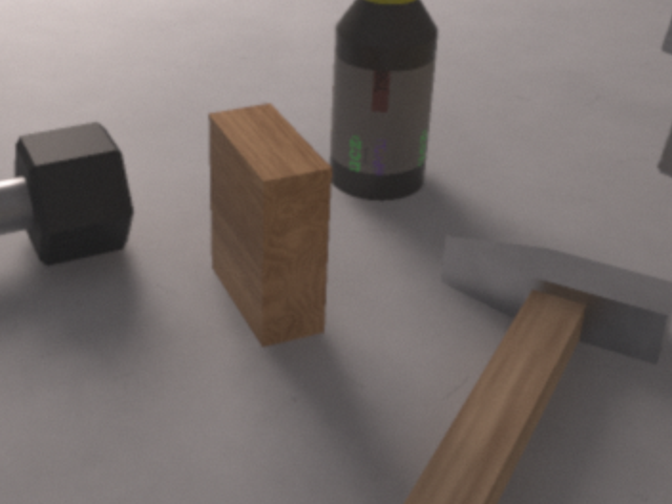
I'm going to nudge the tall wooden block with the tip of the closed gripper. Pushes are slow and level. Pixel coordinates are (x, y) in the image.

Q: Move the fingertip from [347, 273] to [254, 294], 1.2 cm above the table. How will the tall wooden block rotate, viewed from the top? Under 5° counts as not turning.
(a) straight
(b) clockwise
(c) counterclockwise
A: b
